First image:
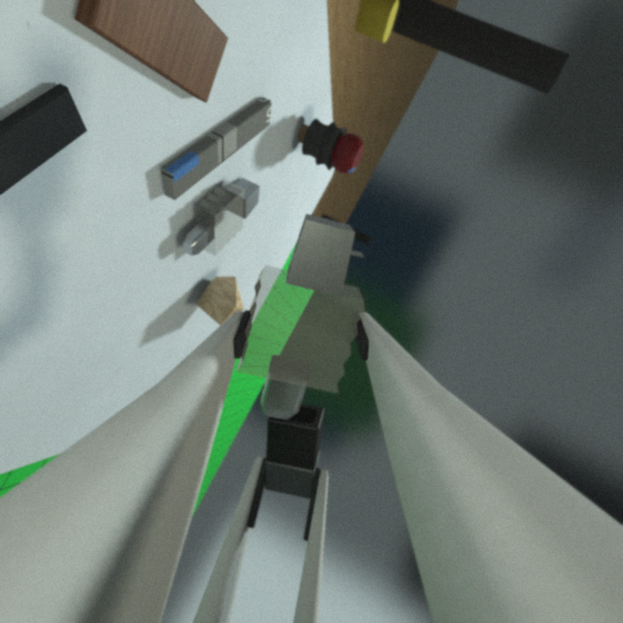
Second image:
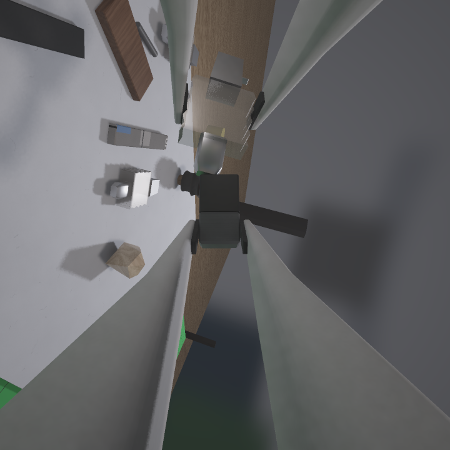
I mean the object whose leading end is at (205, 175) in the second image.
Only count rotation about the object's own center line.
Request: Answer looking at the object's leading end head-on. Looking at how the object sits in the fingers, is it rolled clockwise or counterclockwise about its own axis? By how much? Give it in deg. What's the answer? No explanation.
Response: 0.1 degrees clockwise
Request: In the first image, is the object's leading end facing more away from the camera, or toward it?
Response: Away
